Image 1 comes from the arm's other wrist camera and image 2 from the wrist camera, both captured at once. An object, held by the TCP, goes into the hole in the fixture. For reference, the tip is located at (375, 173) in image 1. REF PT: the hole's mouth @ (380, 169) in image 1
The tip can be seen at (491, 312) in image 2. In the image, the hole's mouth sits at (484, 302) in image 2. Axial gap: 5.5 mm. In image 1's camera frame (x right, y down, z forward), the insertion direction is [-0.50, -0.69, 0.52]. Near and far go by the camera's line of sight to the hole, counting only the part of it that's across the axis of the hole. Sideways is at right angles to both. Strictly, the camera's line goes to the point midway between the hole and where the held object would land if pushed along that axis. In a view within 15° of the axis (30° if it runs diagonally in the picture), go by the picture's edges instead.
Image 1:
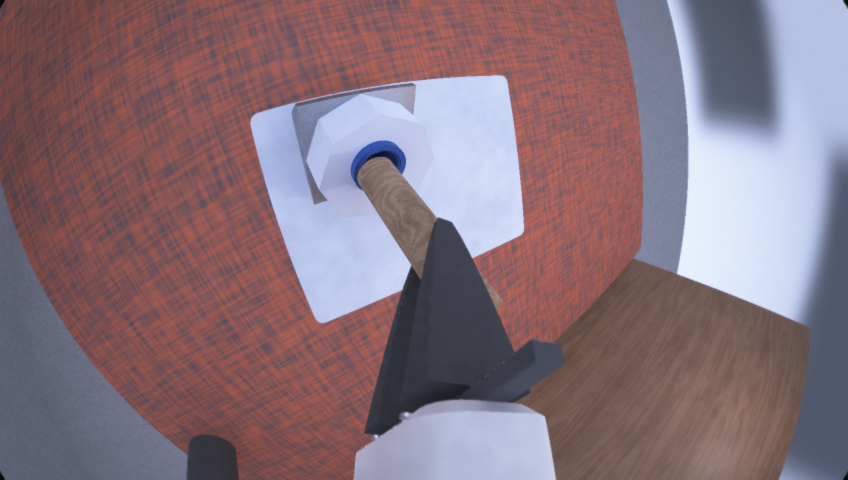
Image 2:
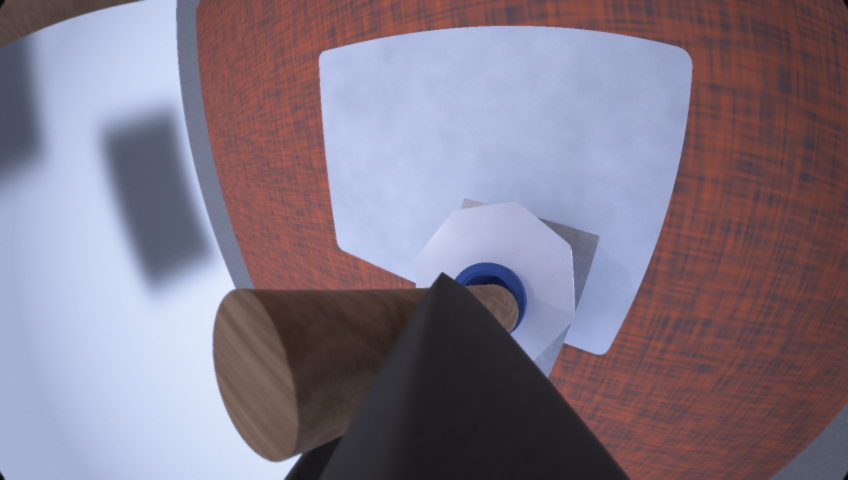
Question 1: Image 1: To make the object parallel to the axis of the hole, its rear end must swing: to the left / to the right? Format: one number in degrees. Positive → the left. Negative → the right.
0

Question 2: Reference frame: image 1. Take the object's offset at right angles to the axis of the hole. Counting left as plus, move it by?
-4.6 mm

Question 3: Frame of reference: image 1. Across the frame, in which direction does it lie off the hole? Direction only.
left

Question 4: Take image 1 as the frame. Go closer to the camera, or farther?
Farther.

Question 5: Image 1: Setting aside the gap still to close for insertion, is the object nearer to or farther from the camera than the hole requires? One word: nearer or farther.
nearer
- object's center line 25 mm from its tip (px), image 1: (390, 193)
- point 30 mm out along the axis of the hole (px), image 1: (398, 193)
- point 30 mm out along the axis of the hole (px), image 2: (463, 307)
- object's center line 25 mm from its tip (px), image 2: (474, 318)
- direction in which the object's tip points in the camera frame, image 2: [0.49, 0.12, 0.86]
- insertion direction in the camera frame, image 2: [0.49, 0.12, 0.86]
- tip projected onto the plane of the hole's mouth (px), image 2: (494, 311)
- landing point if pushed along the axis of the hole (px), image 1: (372, 169)
